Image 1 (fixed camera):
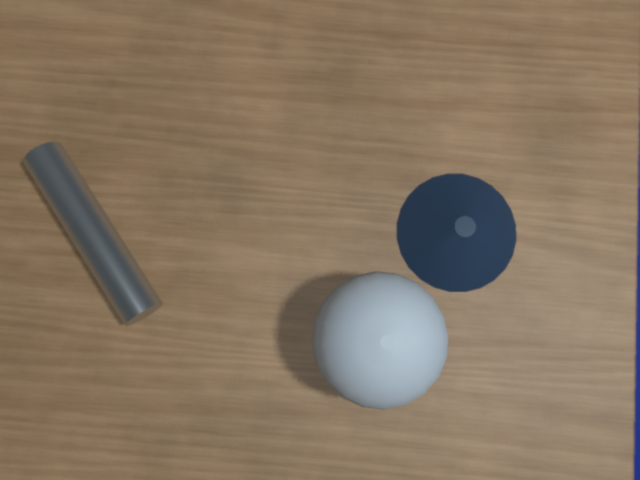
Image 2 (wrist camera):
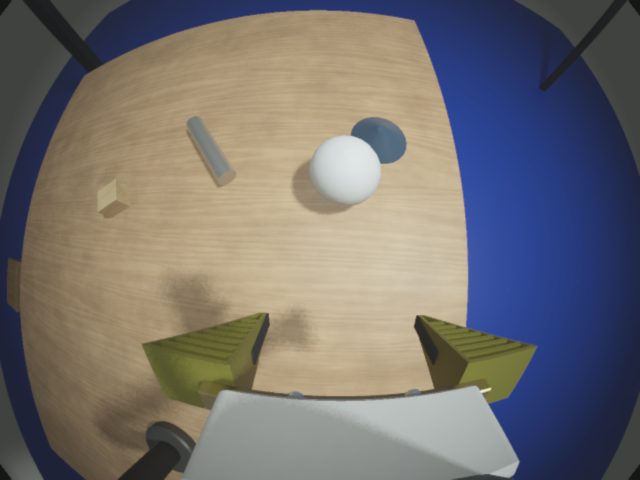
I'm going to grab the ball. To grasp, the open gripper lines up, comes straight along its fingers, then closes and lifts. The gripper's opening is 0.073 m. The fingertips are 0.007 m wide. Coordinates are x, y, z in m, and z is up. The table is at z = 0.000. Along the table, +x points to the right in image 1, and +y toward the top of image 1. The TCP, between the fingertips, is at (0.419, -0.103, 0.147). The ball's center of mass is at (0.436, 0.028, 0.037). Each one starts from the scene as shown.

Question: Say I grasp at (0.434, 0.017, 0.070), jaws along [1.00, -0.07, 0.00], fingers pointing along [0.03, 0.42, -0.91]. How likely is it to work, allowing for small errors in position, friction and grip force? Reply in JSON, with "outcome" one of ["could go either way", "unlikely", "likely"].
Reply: {"outcome": "unlikely"}

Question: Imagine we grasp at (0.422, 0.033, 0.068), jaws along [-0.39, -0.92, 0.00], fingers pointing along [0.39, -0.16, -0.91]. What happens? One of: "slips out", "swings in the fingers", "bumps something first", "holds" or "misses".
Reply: slips out
